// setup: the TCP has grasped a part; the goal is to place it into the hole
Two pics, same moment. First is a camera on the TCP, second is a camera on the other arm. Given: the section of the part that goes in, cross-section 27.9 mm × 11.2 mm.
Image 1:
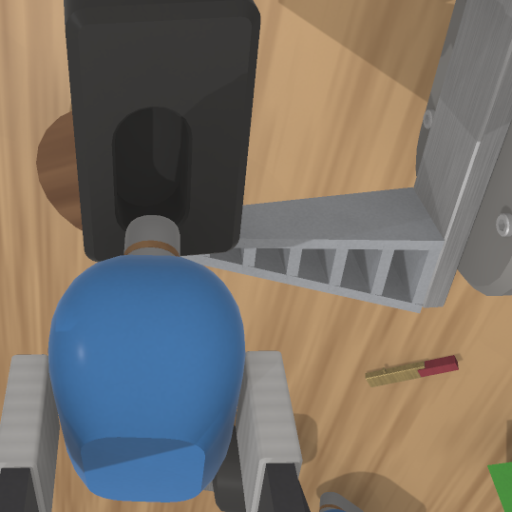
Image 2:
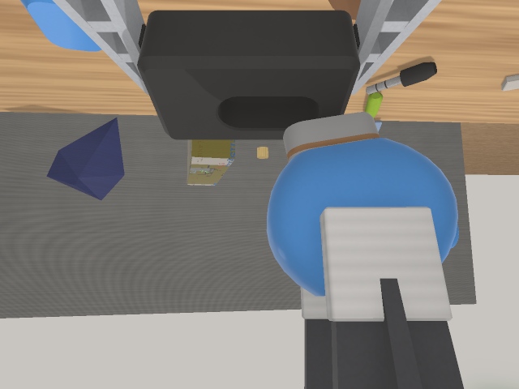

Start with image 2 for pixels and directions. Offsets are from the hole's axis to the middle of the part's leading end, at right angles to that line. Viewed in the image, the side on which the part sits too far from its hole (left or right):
Right
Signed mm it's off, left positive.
-17.4 mm
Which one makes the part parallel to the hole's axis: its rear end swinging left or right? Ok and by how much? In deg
left, 8.9°
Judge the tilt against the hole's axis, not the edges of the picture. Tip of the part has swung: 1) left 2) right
1
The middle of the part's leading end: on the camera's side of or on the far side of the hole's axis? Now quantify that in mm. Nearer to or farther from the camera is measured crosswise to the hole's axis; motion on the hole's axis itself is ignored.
far side, 3.0 mm
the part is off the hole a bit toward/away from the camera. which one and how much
away, 3.0 mm
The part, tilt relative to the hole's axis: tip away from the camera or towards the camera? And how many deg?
towards, 10.1°
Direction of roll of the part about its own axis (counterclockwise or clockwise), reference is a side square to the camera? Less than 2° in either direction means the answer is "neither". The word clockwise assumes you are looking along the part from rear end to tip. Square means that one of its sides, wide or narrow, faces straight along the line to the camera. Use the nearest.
clockwise
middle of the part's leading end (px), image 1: [153, 255]
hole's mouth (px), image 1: [152, 177]
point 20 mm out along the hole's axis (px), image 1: [165, 241]
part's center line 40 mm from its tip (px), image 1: [145, 432]
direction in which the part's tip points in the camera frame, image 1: [0.03, -0.77, 0.64]
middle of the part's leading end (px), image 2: [327, 125]
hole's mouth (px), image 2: [268, 114]
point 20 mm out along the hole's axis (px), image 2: [269, 171]
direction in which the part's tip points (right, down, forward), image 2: [-0.18, -0.94, 0.30]
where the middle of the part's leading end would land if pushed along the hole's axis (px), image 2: [326, 115]
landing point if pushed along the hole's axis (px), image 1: [151, 244]
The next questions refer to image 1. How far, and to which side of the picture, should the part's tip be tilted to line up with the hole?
10.0° to the left
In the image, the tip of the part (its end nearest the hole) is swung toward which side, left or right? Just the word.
right
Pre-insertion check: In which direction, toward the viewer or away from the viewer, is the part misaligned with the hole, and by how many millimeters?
Away from the viewer, 17.4 mm
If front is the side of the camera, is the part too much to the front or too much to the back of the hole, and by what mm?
Too much to the back, 17.4 mm.
